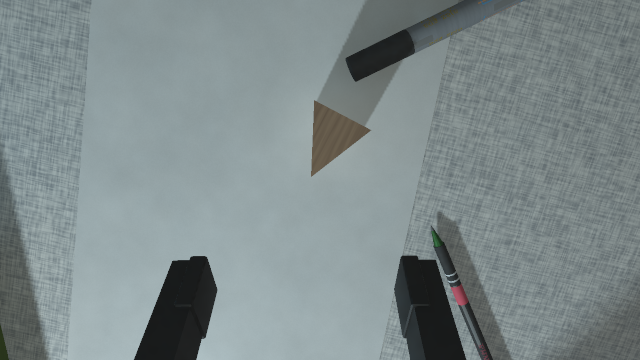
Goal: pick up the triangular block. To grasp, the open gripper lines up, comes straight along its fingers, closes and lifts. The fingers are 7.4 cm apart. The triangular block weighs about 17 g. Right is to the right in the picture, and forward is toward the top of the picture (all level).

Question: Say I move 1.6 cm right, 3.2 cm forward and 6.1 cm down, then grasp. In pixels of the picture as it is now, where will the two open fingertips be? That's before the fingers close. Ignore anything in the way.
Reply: (272, 173) and (406, 172)

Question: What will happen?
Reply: The fingers miss it, and close on air.
